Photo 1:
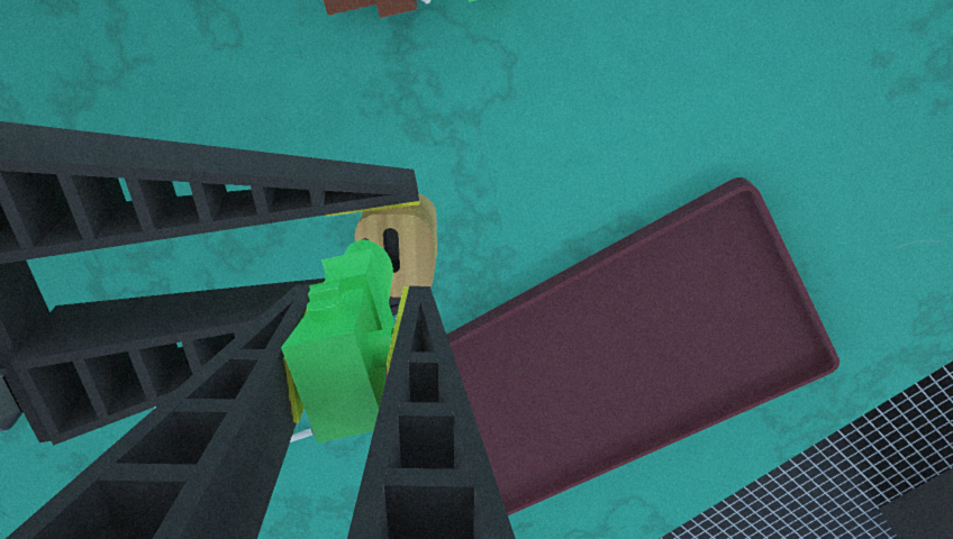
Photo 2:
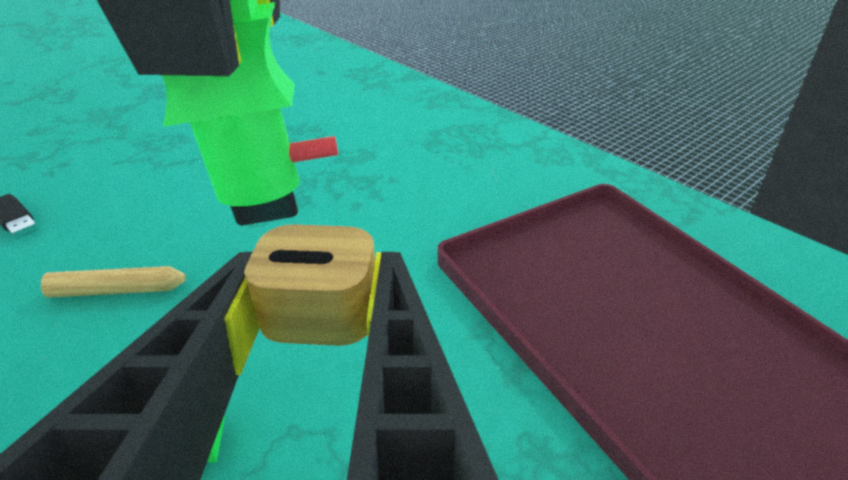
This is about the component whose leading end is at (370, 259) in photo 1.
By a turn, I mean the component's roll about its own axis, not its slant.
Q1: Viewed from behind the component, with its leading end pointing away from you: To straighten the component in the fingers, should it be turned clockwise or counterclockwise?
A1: Clockwise
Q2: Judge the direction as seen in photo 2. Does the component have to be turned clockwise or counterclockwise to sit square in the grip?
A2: Clockwise
